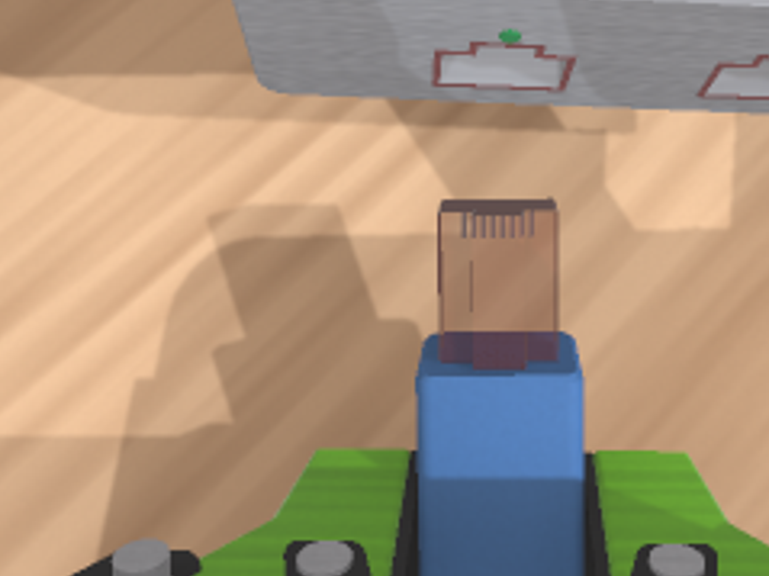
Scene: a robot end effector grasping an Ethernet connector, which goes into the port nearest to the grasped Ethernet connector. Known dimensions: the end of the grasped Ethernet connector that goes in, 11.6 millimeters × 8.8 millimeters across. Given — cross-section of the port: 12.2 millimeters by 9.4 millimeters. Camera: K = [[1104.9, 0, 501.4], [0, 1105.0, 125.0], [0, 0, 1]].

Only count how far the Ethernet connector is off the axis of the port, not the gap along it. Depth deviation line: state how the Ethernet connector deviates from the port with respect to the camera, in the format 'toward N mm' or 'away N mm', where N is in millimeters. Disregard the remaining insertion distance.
away 3 mm
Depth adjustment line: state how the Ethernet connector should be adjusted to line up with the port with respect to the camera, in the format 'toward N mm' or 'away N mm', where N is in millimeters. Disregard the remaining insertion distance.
toward 3 mm
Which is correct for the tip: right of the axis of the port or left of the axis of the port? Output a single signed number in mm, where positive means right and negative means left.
0
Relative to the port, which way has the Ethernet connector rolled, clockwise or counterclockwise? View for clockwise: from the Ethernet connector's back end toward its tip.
counterclockwise
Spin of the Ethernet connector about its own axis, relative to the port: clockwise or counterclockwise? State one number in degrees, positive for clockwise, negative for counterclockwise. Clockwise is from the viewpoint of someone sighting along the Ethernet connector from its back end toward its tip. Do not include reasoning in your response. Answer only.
-5
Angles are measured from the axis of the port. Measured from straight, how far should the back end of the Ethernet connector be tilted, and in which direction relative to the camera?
28°, toward the camera
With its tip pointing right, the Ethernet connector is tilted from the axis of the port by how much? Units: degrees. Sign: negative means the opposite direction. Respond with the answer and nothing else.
-1
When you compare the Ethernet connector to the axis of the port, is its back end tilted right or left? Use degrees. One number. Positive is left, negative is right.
-1
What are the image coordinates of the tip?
(497, 205)
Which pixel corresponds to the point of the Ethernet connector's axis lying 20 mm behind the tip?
(499, 400)
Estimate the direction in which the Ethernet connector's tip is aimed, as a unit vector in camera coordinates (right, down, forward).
[-0.01, -0.99, -0.12]
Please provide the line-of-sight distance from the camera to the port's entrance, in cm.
11.1 cm
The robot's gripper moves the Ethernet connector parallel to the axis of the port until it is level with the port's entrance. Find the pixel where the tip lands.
(499, 83)
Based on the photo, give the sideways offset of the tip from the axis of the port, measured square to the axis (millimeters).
3
